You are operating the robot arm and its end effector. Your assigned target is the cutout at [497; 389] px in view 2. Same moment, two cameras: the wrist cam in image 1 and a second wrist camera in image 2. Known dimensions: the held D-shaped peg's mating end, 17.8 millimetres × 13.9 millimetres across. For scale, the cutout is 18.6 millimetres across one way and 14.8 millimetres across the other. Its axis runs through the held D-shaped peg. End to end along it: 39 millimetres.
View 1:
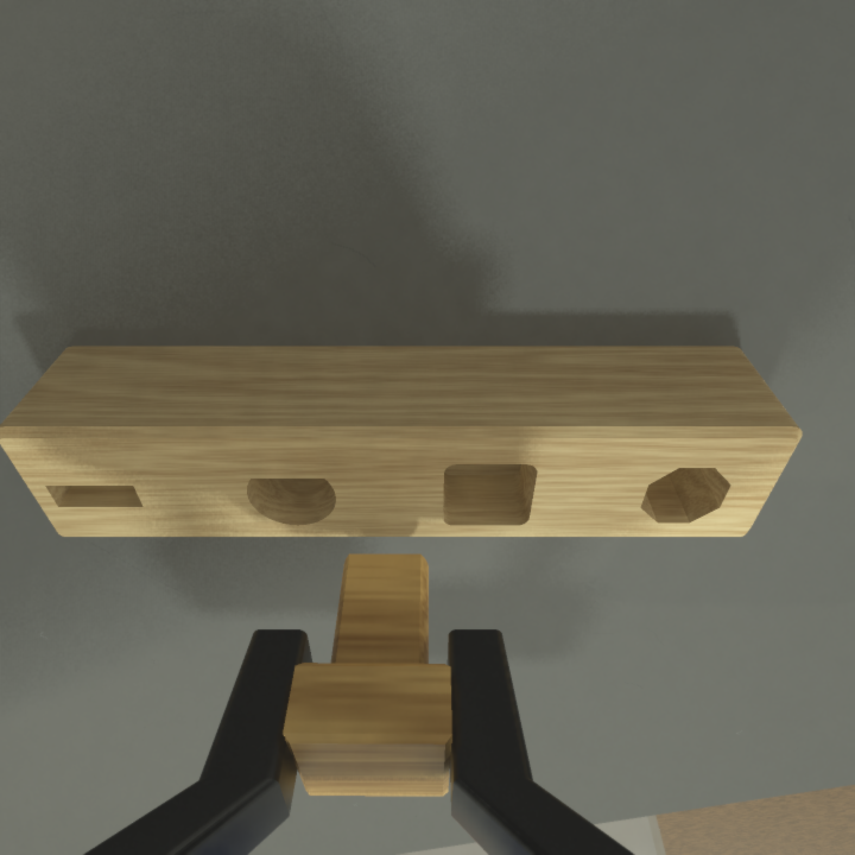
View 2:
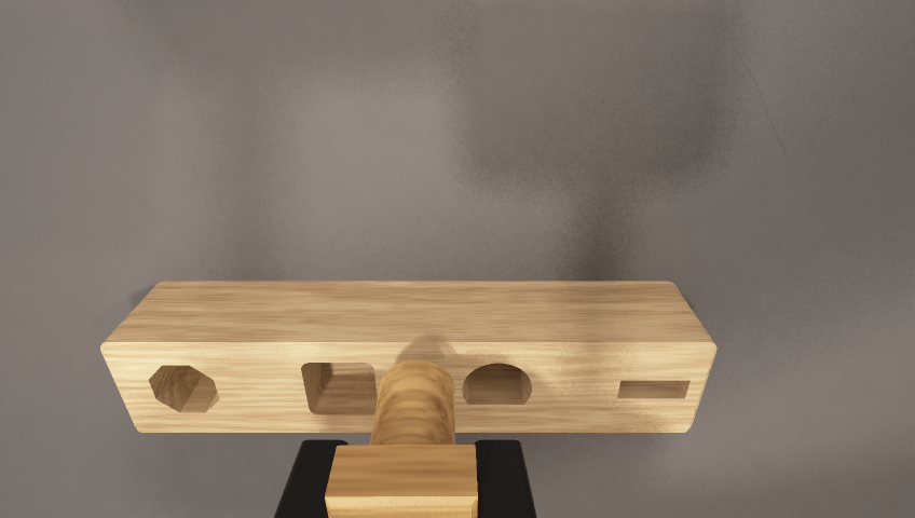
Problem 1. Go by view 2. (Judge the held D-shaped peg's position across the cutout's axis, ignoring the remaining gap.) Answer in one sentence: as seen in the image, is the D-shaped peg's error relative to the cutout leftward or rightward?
Its error is leftward.
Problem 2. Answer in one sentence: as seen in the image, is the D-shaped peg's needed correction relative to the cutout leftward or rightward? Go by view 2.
Its needed correction is rightward.
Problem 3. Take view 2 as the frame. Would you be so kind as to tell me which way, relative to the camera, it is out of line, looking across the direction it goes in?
Toward the camera
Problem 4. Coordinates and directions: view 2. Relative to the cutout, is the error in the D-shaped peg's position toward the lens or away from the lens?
Toward the lens
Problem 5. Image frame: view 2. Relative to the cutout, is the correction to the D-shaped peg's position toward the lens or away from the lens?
Away from the lens
